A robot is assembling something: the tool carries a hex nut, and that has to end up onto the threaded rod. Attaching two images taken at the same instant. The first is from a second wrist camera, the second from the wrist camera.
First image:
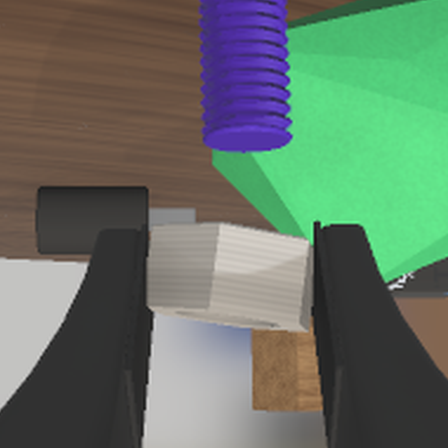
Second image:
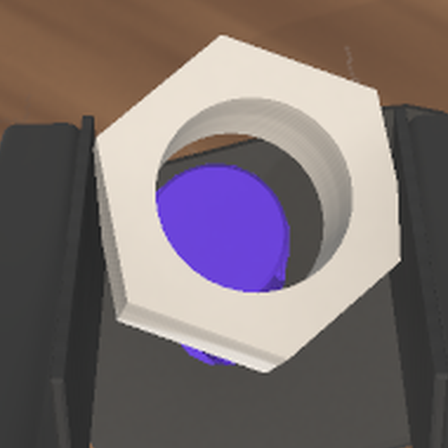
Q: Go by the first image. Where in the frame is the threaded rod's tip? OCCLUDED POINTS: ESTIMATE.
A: [247, 142]

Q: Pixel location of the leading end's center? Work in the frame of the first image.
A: [237, 238]

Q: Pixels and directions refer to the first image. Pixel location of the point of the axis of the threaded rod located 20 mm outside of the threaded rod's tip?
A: [251, 328]

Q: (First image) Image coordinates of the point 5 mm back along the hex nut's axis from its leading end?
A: [231, 286]

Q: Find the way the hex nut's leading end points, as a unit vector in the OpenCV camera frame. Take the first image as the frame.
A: [0.13, -0.98, 0.11]

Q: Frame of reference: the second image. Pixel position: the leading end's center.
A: [233, 222]

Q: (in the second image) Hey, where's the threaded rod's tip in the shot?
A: [215, 233]

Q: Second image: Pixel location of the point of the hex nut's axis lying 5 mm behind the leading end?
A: [245, 206]

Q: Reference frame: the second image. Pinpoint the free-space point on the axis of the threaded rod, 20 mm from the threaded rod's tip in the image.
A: [207, 166]

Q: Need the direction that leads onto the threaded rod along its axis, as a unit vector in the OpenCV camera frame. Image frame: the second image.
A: [0.06, 0.19, 0.98]

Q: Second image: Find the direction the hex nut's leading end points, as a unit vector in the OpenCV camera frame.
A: [-0.08, 0.19, 0.98]

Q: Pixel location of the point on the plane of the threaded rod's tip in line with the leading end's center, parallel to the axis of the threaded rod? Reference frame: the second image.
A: [235, 252]

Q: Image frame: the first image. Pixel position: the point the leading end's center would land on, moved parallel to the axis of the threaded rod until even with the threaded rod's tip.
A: [235, 139]

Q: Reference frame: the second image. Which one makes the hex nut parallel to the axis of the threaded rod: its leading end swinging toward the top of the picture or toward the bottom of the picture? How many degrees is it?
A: 0°

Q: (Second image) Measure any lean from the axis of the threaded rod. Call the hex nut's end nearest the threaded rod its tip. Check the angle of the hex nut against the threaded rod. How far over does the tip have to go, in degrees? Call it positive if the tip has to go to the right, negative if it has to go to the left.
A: +8°

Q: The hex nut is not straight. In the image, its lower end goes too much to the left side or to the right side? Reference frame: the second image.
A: left

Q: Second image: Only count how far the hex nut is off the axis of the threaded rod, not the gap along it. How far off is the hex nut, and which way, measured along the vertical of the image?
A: 1.3 mm toward the bottom

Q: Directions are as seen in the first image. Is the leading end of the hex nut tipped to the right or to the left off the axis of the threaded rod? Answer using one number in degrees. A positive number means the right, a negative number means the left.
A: 8

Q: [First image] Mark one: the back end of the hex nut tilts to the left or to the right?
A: left
